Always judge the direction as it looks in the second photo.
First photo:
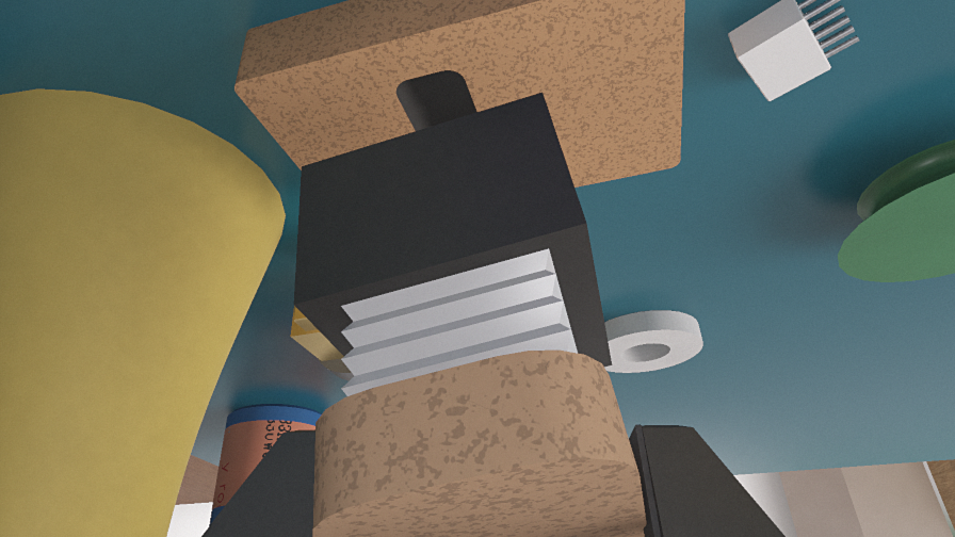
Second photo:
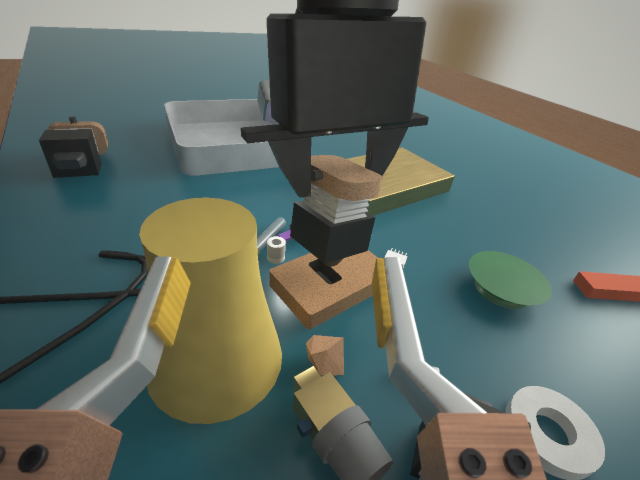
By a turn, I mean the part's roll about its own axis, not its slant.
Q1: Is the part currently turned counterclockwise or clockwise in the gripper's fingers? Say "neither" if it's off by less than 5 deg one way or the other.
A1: counterclockwise
